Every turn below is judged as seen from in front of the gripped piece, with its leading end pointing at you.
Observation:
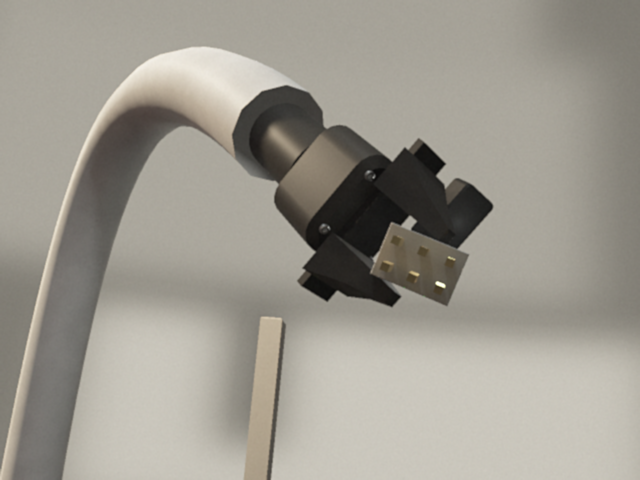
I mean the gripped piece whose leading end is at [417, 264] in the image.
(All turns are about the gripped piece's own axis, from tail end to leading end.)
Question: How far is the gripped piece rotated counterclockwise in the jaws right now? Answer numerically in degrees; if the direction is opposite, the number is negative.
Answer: 18
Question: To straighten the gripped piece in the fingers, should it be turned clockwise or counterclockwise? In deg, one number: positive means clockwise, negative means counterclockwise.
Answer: 18
